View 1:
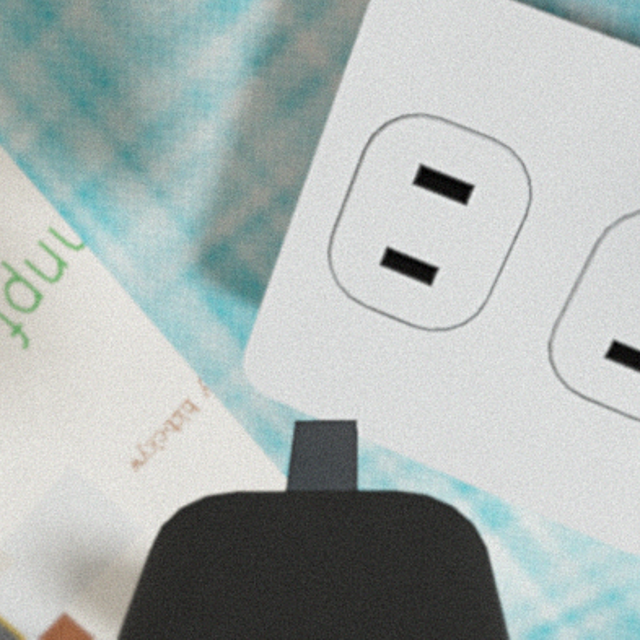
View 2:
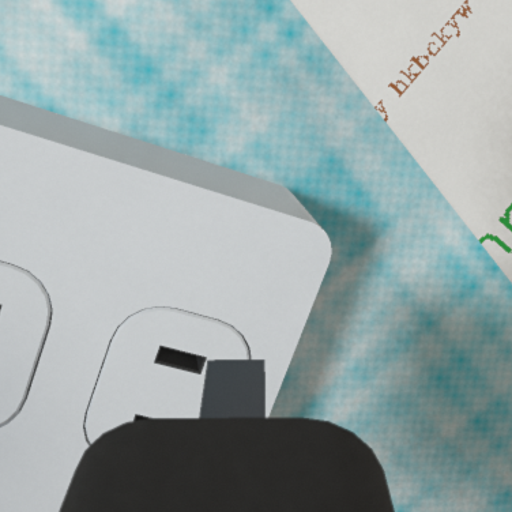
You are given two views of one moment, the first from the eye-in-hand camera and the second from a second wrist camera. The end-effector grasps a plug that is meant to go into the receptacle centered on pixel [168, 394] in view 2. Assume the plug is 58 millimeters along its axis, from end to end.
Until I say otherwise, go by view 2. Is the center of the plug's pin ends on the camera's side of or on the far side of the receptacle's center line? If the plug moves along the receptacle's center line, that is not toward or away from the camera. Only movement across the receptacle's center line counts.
Camera's side
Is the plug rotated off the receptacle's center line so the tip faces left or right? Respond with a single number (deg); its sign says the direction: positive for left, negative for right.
-10
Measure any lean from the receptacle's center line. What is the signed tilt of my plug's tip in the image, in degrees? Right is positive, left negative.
10°
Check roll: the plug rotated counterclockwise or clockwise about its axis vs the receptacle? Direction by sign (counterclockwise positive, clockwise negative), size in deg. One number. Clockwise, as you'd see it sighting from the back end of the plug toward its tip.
21
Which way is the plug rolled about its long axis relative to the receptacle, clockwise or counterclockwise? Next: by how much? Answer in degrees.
Counterclockwise, 21 degrees
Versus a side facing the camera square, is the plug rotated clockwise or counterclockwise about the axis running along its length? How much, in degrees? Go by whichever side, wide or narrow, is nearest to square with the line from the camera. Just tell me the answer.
Counterclockwise, 4 degrees
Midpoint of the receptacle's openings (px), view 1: (425, 226)
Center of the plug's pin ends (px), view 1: (327, 479)
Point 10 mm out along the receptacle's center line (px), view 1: (418, 249)
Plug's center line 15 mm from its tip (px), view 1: (322, 584)
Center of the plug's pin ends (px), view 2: (237, 415)
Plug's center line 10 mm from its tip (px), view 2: (234, 472)
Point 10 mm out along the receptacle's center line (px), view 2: (171, 428)
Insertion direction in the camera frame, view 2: [-0.16, -0.24, 0.96]
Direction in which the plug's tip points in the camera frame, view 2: [0.02, -0.26, 0.97]
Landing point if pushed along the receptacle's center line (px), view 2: (206, 294)
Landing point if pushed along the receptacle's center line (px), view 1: (377, 337)
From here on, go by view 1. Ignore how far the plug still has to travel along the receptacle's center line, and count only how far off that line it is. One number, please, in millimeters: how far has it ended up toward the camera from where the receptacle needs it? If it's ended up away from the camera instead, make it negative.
-18.2 mm
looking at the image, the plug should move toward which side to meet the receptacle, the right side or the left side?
the right side
